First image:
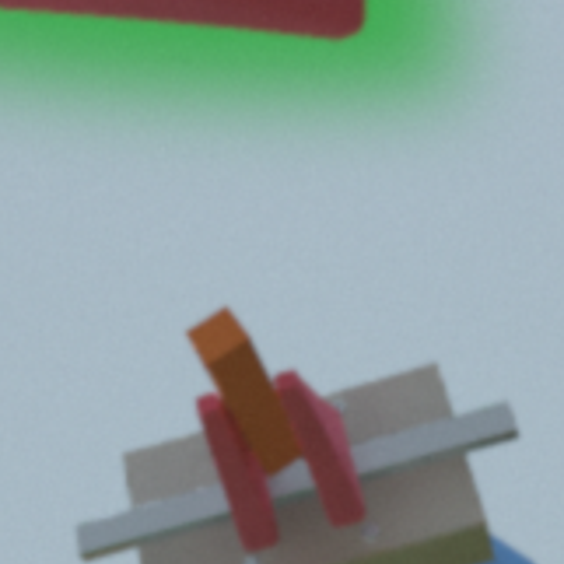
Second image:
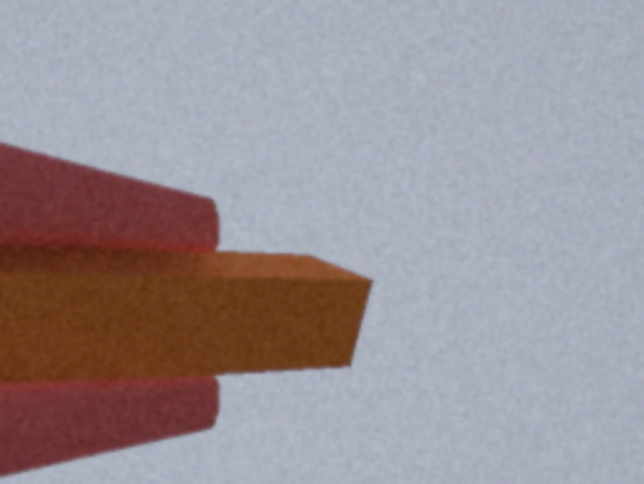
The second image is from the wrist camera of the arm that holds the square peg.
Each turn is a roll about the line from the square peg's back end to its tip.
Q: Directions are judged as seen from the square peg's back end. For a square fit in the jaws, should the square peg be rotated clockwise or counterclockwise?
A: Counterclockwise
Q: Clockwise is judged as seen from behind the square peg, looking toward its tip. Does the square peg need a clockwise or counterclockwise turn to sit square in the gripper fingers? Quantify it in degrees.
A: 19.6 deg counterclockwise
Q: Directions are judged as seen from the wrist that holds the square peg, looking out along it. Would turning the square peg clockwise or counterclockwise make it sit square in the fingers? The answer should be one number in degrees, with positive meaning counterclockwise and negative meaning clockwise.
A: 19.6
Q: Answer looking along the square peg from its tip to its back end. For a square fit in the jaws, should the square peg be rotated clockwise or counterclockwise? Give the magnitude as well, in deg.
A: 19.6 deg clockwise
